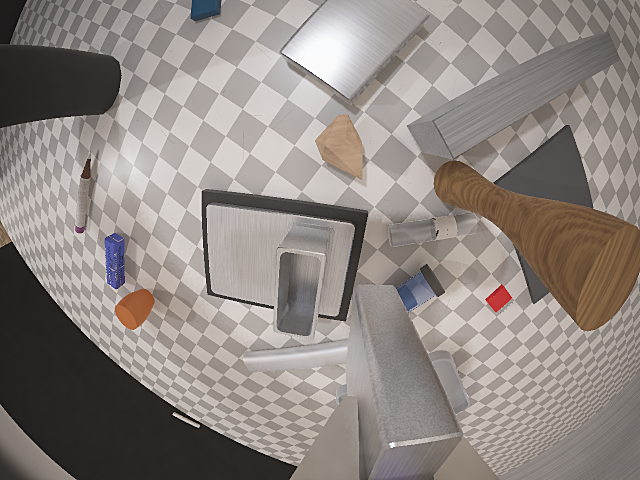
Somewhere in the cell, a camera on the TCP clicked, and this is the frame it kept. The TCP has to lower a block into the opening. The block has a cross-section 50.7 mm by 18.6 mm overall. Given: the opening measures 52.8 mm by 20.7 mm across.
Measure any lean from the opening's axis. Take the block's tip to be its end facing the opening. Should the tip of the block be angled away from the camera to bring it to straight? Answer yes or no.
no
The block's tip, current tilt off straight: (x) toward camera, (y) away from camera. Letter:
y
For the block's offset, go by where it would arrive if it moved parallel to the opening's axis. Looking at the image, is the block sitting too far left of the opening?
No
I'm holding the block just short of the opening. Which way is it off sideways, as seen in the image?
Right.
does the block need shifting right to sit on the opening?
no
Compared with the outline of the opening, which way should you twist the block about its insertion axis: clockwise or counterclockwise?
Twist it clockwise.
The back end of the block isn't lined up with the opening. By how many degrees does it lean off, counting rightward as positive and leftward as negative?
+4°
